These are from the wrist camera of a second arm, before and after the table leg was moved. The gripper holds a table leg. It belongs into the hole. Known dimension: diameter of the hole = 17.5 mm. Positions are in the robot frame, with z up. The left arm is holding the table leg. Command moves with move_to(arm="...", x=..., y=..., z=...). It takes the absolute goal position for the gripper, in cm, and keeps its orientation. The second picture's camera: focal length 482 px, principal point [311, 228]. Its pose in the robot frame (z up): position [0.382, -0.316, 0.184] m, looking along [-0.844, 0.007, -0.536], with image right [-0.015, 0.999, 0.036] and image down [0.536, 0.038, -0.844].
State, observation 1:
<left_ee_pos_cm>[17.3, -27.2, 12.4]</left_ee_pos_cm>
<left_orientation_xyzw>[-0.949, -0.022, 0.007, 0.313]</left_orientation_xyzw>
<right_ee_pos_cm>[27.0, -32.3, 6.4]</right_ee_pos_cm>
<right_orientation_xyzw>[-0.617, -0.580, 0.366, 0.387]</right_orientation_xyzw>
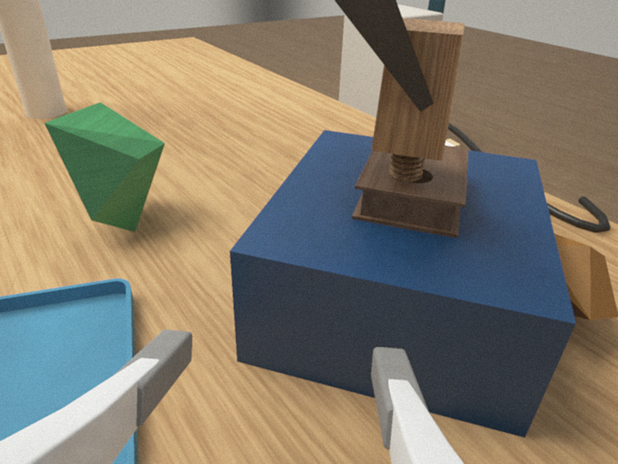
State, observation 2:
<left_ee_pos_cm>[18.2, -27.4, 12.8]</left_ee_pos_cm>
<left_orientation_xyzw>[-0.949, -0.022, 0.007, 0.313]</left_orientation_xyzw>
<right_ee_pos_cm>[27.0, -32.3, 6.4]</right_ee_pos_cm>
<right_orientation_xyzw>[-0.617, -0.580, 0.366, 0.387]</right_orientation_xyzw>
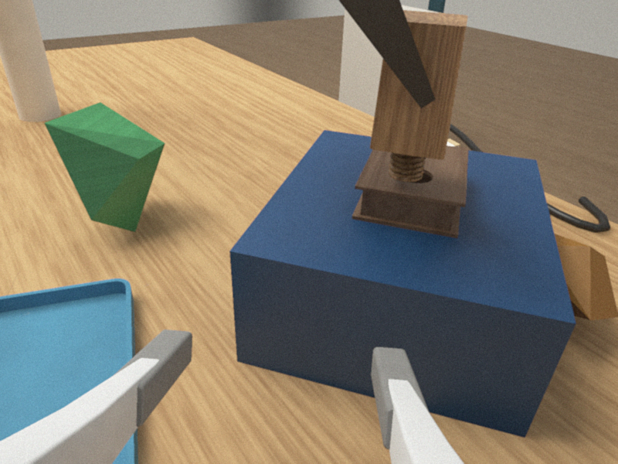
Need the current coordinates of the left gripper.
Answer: [18.2, -27.4, 12.8]

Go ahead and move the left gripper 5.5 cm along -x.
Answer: move_to(arm="left", x=12.7, y=-27.4, z=12.8)

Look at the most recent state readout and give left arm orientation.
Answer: [-0.949, -0.022, 0.007, 0.313]
